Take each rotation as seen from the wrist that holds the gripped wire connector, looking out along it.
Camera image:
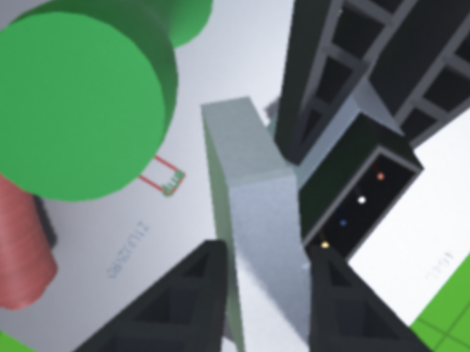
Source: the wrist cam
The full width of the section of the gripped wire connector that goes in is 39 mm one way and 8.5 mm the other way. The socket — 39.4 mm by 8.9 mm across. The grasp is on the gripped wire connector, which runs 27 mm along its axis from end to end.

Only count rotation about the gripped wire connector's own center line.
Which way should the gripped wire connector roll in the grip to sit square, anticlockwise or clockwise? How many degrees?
Clockwise, 5.8°
